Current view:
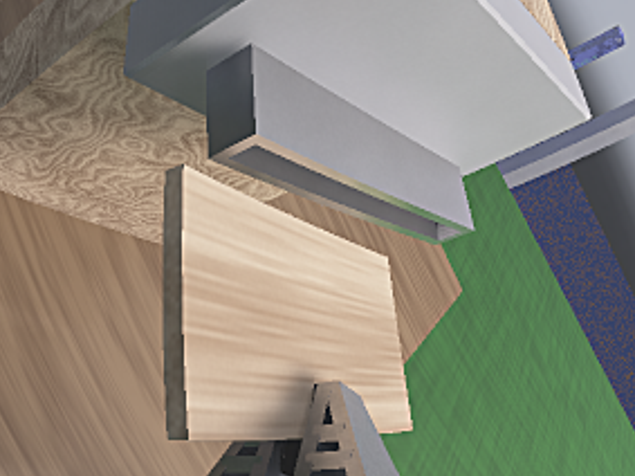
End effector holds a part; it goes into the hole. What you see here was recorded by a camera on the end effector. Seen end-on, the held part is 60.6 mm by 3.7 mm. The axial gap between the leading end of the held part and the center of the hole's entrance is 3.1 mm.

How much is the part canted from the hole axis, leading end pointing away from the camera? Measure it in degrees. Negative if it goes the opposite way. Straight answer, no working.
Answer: -1

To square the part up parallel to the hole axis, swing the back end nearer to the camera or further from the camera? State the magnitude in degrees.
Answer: 1° nearer

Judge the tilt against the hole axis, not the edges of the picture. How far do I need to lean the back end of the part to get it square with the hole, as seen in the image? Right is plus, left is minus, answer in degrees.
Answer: 2°

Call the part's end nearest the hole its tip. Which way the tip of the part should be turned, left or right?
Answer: It should be turned to the left.

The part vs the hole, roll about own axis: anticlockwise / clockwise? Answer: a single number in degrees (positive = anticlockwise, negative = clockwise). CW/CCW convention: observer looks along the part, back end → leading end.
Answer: -6

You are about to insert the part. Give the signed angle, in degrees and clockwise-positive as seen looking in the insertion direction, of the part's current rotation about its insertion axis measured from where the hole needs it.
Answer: +6°
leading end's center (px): [297, 224]
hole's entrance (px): [366, 204]
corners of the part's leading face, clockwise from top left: [164, 169], [183, 162], [387, 256], [372, 260]
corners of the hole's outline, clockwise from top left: [228, 158], [255, 144], [461, 231], [438, 240]
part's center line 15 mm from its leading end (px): [304, 307]
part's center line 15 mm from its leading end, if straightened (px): [307, 306]
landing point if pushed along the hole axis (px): [295, 207]
